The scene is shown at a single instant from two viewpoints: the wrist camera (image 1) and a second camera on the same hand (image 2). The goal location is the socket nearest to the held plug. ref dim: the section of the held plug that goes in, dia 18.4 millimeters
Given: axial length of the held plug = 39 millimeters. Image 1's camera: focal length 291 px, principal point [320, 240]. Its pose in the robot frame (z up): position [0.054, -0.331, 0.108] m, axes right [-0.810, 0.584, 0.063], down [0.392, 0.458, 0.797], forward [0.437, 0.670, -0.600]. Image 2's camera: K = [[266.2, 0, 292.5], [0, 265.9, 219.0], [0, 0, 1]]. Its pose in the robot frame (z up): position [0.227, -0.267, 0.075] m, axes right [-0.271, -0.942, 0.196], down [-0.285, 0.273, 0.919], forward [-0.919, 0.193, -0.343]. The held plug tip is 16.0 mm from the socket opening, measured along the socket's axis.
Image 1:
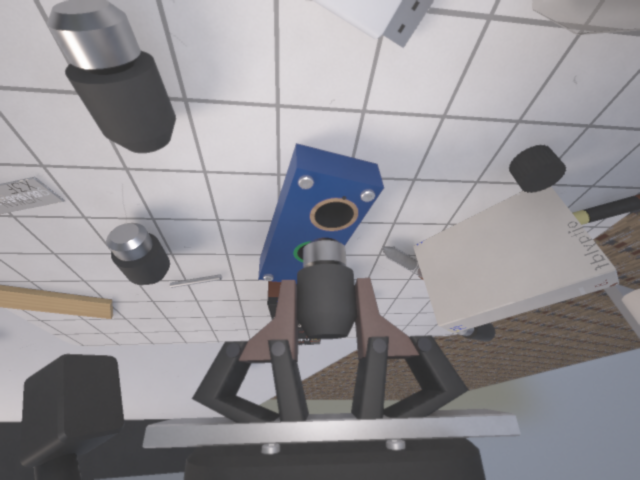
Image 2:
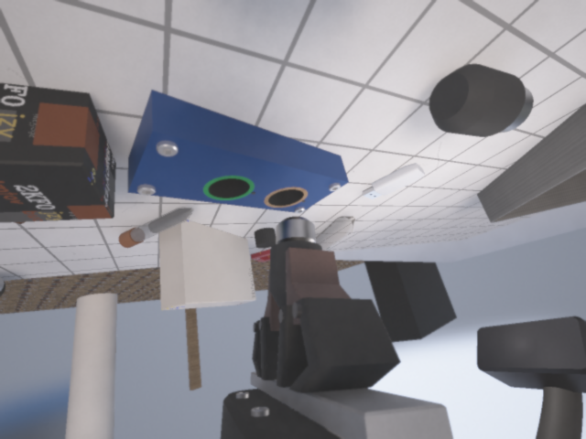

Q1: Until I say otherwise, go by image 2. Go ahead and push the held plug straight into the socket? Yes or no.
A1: No. Tilt the held plug's back end 9.2 degrees right and 6.3 degrees to the far side, pivoting on its tip. Shift the held plug 2 mm left and 6 mm to the far side. Then guide it straight in.
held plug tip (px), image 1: [324, 244]
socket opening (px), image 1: [334, 215]
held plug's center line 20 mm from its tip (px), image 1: [325, 288]
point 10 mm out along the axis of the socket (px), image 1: [336, 232]
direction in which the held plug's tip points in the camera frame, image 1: [-0.03, -0.90, 0.44]
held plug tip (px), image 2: [295, 222]
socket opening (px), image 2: [286, 198]
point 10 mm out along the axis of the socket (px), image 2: [289, 215]
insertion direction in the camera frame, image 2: [-0.20, -0.92, 0.34]
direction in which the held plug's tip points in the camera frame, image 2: [-0.03, -0.90, 0.44]
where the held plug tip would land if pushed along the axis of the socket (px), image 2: [288, 192]
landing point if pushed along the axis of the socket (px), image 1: [321, 216]
